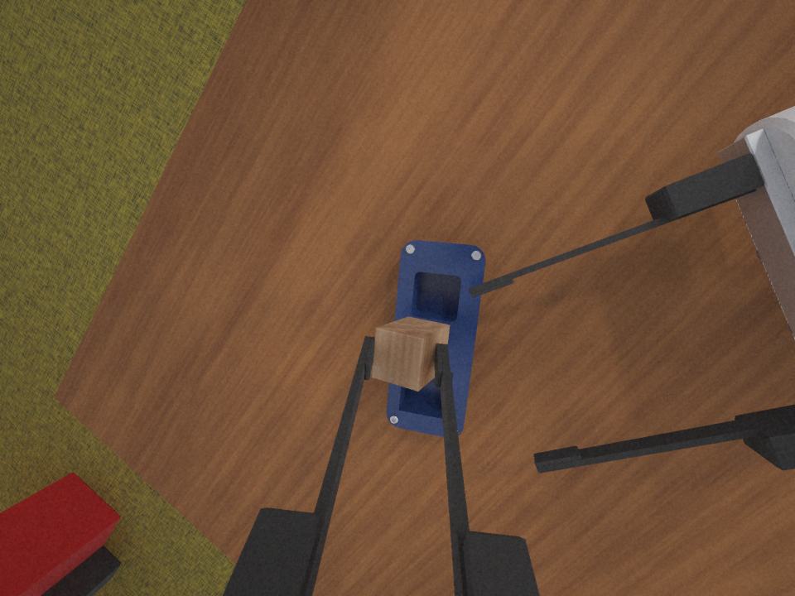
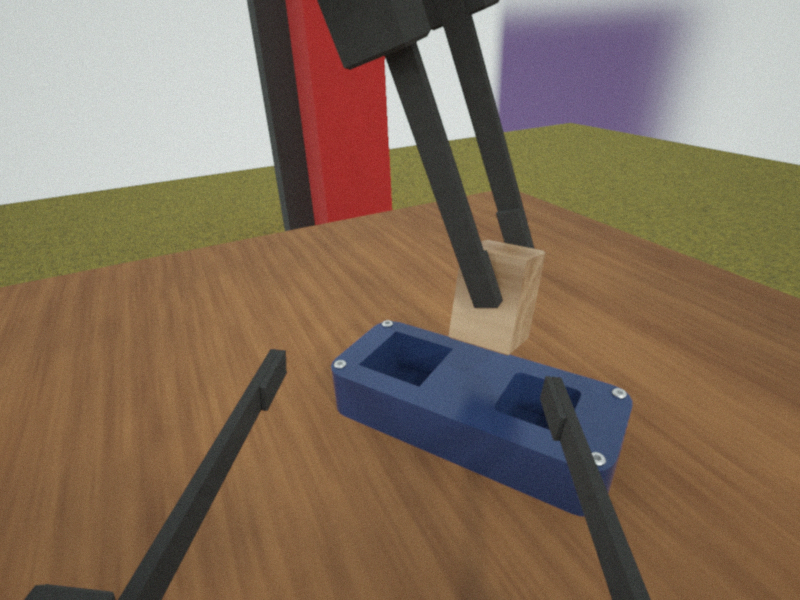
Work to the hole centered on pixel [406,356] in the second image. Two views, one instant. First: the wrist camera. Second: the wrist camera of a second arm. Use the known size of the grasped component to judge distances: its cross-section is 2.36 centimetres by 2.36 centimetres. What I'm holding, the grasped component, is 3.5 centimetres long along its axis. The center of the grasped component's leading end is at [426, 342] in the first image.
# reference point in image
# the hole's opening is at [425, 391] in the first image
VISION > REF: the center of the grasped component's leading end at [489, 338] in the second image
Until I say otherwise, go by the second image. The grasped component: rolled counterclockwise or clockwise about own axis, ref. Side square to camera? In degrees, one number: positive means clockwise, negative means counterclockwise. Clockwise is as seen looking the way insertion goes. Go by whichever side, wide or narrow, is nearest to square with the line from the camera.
18

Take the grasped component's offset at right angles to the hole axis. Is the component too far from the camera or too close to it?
Too close to the camera, by 17 mm.

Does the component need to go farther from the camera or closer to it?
Farther from the camera, by 17 mm.

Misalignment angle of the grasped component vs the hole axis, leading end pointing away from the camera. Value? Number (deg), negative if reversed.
-13

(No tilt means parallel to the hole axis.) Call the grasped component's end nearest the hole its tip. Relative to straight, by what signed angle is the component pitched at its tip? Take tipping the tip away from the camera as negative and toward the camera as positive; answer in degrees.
+13°
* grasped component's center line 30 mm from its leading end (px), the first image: [401, 356]
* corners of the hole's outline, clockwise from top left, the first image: [403, 364], [453, 372], [447, 419], [398, 410]
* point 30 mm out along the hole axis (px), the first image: [417, 415]
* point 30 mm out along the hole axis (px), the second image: [404, 297]
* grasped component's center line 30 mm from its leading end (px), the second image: [502, 262]
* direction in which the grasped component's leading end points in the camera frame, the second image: [-0.11, 0.95, 0.29]
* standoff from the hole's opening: 21 mm
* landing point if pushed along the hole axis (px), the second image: [486, 382]
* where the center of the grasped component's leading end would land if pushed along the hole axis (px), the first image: [431, 332]

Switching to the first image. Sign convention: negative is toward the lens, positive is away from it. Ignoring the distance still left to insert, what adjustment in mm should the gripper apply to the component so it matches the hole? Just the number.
36
